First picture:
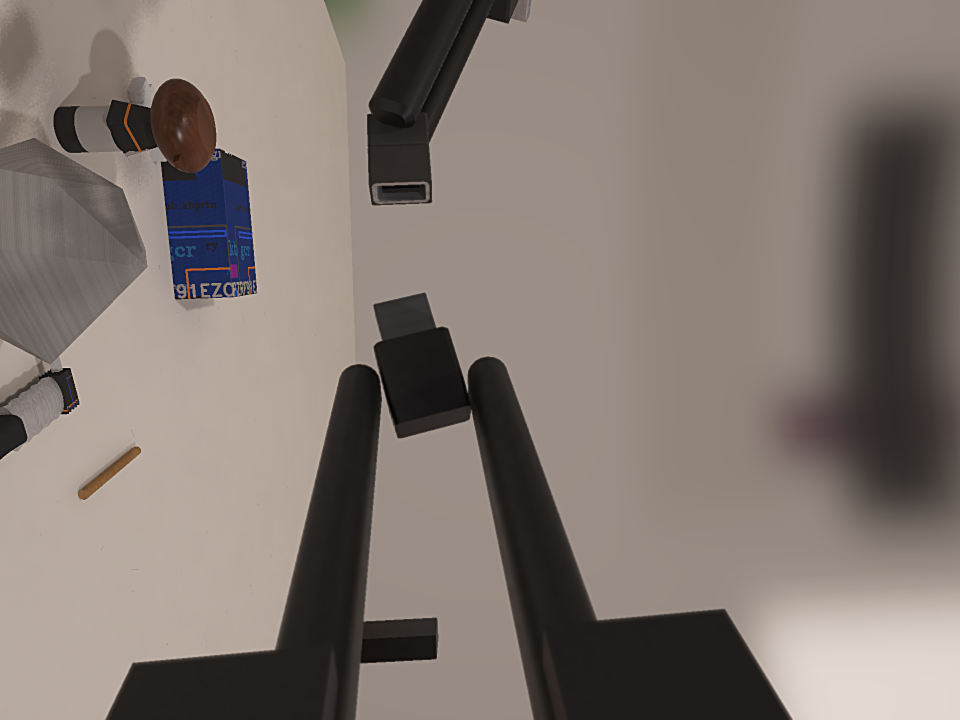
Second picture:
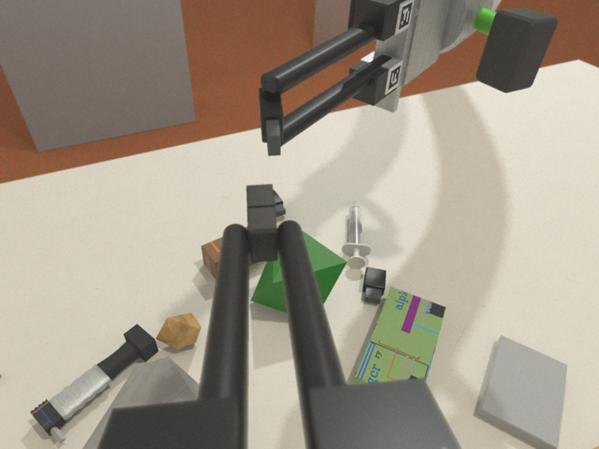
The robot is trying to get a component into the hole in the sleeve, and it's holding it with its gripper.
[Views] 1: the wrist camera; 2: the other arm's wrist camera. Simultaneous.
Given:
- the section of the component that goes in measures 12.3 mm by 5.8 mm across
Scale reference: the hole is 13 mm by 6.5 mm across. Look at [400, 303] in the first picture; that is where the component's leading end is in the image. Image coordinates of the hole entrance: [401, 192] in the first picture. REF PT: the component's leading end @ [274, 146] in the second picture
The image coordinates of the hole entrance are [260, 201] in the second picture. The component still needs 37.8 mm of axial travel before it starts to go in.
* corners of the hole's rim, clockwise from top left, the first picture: [375, 185], [425, 183], [426, 199], [377, 201]
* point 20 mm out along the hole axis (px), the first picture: [404, 256]
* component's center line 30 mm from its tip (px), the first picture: [433, 422]
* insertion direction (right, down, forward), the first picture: [-0.09, -0.91, 0.41]
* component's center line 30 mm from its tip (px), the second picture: [269, 101]
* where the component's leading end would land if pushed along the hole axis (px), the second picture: [280, 202]
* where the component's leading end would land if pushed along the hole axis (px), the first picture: [394, 173]

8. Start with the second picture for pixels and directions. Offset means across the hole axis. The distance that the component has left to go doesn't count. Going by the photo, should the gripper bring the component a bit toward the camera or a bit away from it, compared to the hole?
A bit toward the camera, 1.6 mm.

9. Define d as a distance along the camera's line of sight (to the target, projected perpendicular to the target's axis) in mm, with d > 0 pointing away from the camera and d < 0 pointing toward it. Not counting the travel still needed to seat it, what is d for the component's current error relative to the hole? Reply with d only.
1.6

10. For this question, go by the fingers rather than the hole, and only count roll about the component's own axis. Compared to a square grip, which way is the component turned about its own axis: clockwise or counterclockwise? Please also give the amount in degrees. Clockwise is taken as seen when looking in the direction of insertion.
0 deg

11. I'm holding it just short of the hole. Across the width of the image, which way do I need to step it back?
To the left.

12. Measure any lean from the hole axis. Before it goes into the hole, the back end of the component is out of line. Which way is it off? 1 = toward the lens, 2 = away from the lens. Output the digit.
1

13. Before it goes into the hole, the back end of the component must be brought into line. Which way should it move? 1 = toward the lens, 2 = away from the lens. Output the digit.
2
